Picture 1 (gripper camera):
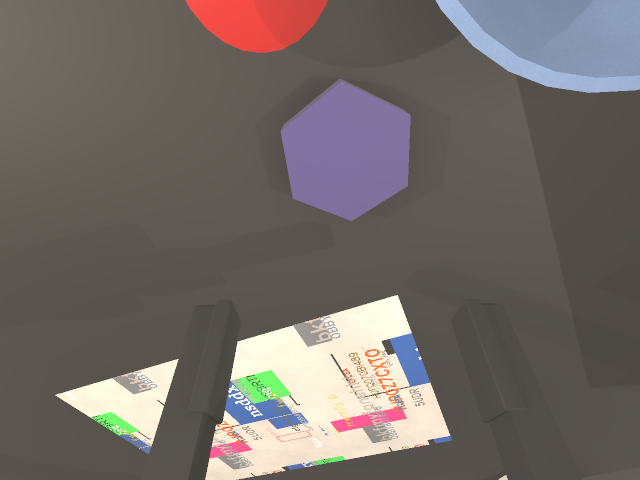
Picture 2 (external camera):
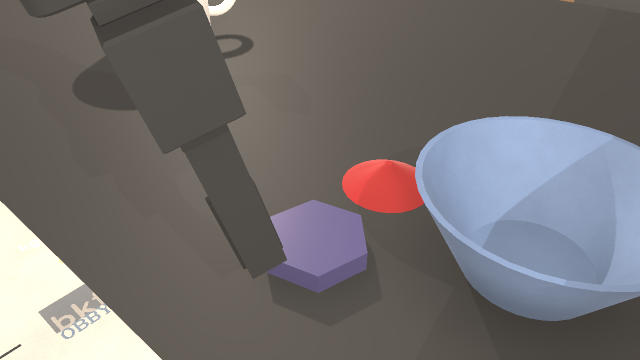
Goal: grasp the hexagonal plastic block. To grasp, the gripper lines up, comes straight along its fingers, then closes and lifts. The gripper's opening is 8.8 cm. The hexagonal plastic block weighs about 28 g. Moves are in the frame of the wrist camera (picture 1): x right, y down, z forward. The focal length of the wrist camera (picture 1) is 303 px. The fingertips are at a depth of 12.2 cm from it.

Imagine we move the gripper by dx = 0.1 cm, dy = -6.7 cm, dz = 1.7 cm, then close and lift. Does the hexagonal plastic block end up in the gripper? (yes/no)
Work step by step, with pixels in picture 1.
Open fingertips: (250, 156) and (442, 154)
Their height above the table: 0.7 cm
Way in: clear.
The fingers overlap it by 0.8 cm from their tips.
Width at the pads: 5.6 cm
Once gripped, the pads press on it about 5° from head-on.
Weight: about 28 g
Center of mass: (346, 155)
The pads can hold that.
Answer: yes

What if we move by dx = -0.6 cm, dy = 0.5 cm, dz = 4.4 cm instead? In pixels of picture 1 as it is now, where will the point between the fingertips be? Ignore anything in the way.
(328, 301)

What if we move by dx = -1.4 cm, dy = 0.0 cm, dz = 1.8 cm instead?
(313, 302)

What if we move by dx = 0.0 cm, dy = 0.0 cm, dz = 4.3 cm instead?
(339, 292)

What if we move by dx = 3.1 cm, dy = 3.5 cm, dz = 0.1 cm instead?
(423, 396)

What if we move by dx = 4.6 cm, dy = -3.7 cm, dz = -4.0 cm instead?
(529, 210)

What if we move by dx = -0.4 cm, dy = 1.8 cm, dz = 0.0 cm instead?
(336, 355)
